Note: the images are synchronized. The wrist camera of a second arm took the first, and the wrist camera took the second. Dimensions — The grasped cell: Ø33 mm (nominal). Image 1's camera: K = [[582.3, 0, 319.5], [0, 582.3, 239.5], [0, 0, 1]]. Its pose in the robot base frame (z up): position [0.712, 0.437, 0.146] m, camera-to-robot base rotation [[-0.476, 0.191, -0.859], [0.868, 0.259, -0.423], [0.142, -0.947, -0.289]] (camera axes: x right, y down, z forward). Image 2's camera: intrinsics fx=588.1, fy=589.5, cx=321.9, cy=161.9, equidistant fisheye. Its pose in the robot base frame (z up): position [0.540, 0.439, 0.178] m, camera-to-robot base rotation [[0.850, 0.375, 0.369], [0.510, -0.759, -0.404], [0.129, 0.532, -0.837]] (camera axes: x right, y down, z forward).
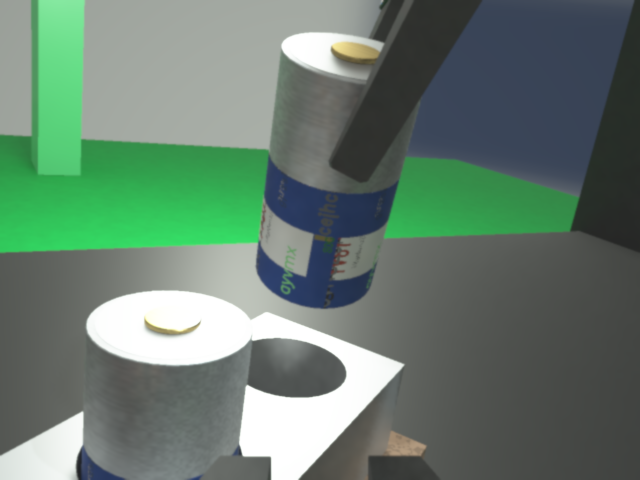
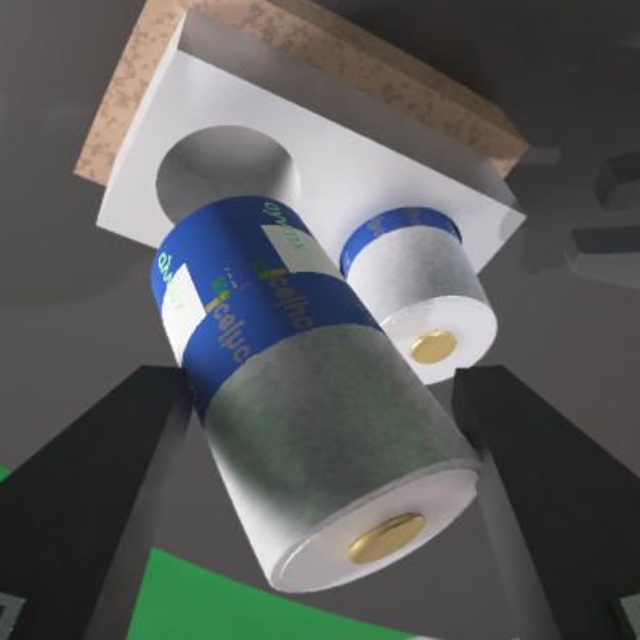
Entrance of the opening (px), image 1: [288, 365]
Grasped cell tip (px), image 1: [314, 270]
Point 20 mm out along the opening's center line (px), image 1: [297, 303]
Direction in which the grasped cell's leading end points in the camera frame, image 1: [-0.16, 0.81, 0.57]
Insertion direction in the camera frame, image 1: [-0.14, 0.95, 0.29]
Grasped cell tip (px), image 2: [232, 265]
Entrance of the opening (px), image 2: [227, 189]
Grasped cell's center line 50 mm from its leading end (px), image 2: [347, 474]
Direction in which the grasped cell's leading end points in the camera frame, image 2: [-0.43, -0.48, 0.77]
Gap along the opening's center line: 31.3 mm
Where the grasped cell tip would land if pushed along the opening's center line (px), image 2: [231, 177]
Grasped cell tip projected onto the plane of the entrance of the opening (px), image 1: [299, 368]
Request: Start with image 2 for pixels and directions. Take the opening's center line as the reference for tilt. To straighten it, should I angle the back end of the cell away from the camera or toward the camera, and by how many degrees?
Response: Away from the camera, 2 degrees
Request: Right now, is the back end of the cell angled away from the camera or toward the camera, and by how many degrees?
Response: Toward the camera, 2 degrees
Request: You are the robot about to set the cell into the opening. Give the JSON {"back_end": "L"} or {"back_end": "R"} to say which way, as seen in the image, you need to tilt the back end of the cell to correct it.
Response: {"back_end": "L"}
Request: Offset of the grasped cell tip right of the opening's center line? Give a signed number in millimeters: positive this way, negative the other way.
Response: 0.9
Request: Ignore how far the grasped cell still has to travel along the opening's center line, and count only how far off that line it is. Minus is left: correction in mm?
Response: -0.9 mm
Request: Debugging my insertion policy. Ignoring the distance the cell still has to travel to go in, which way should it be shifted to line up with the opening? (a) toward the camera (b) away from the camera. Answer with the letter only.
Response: b
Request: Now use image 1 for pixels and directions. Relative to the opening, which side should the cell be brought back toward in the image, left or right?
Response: Left
